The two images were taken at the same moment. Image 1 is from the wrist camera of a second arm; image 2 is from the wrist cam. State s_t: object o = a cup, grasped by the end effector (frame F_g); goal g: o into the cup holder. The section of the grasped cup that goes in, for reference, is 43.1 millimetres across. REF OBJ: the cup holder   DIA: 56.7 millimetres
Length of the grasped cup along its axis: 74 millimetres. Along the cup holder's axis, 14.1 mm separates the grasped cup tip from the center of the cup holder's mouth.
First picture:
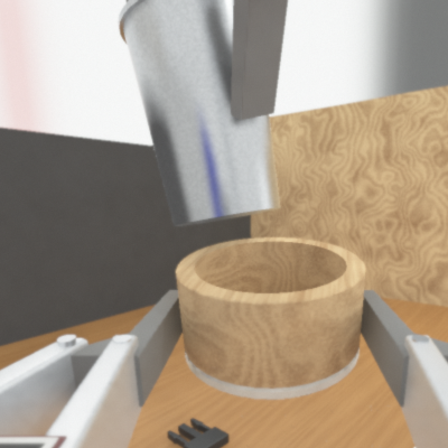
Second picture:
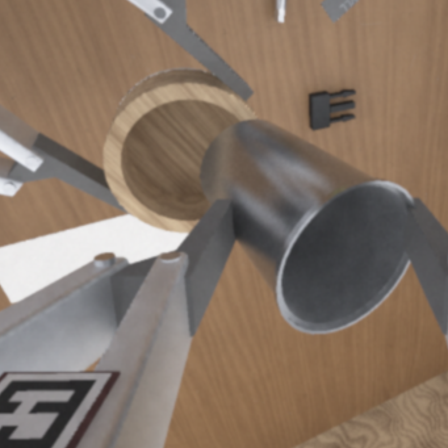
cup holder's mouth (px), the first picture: [270, 262]
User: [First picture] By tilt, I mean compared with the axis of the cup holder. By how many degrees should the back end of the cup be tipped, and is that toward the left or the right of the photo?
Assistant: 8°, toward the right.
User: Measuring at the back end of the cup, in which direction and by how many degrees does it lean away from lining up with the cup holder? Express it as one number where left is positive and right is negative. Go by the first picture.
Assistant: +8°
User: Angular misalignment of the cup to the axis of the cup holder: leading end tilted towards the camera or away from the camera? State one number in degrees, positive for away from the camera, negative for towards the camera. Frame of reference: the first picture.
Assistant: -14
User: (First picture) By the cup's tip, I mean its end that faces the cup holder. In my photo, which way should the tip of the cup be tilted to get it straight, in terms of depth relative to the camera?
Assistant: Away from the camera
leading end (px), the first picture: [227, 217]
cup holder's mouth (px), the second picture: [191, 163]
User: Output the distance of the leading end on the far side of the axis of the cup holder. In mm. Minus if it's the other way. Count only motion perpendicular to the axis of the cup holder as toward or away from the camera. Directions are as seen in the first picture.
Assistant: 17
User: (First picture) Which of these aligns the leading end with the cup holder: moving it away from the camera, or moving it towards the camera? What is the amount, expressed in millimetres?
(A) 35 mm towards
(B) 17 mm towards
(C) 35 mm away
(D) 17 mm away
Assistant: B
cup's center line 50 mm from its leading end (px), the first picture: [203, 88]
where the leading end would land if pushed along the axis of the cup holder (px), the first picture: [229, 250]
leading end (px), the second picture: [249, 168]
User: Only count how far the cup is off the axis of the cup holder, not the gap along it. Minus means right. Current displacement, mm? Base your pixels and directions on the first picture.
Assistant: 16 mm
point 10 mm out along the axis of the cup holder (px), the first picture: [270, 237]
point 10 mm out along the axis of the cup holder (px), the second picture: [192, 172]
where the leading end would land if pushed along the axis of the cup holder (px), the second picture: [244, 156]
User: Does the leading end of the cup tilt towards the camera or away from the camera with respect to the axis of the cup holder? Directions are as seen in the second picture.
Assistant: towards
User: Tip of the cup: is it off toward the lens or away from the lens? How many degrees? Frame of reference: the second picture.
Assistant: Toward the lens, 6°
